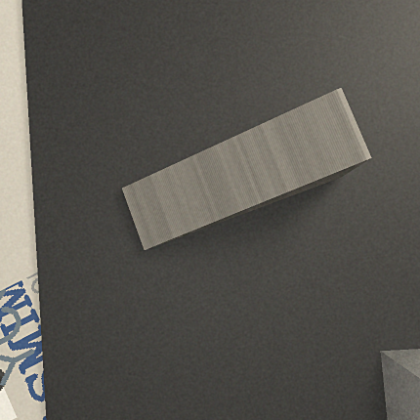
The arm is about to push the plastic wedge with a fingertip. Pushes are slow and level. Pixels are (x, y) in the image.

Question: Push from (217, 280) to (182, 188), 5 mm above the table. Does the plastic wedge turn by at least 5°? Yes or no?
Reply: Yes

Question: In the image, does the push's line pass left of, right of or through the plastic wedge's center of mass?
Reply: Left of it

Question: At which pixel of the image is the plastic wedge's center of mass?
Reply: (263, 167)

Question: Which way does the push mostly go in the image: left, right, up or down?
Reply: up
